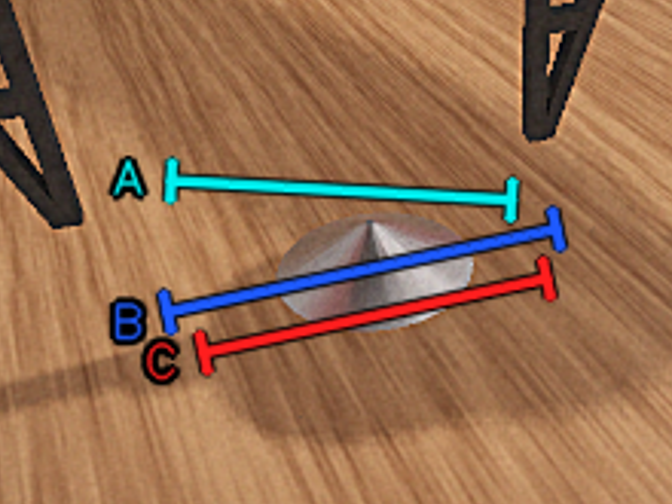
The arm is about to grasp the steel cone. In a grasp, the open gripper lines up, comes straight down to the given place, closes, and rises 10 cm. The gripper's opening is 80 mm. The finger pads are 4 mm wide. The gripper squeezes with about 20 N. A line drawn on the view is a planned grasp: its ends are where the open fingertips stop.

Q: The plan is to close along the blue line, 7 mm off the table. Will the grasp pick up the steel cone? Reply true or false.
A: false
